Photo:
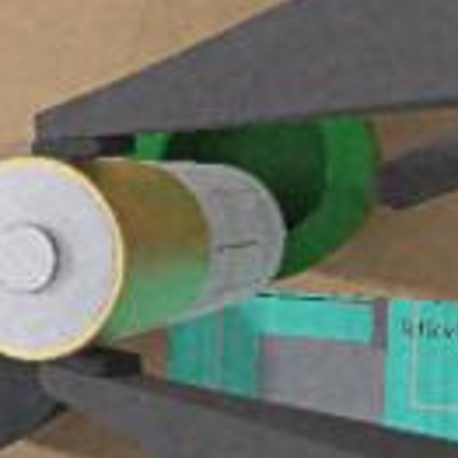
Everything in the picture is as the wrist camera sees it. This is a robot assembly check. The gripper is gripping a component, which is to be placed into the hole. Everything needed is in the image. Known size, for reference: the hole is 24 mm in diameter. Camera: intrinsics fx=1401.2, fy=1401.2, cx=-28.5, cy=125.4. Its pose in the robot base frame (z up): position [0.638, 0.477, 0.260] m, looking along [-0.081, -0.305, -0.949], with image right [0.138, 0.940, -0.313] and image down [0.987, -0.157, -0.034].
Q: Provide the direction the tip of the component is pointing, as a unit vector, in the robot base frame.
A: [0.02, 0.13, -0.99]

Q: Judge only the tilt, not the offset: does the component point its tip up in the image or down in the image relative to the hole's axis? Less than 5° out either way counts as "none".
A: none

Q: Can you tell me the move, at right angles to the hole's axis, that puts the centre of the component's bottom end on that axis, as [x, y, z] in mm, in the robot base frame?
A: [-10.0, 5.5, 0.0]

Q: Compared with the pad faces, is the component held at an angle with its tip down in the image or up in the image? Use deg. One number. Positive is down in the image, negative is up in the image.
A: 0.5

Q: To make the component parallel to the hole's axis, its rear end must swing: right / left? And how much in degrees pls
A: right, 7.5°

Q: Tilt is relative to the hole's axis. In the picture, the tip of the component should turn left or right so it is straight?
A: left

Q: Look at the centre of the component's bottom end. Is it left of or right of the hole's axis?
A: left

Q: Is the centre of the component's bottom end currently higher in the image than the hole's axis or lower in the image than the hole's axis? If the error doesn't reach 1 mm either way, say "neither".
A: lower

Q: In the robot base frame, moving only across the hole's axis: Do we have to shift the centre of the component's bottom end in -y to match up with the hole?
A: no
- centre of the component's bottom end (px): (216, 235)
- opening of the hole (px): (244, 162)
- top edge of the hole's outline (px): (243, 82)
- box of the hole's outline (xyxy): [164, 82, 326, 243]
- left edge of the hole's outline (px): (164, 163)
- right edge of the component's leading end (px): (286, 236)
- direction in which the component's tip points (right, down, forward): [0.43, 0.04, 0.90]

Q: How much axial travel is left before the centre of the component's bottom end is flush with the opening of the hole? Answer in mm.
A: Can't tell exactly when looking along the axis: probably 0 to 7 mm. A side view would settle it.
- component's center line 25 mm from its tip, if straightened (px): (188, 243)
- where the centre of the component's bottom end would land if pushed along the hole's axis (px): (217, 235)
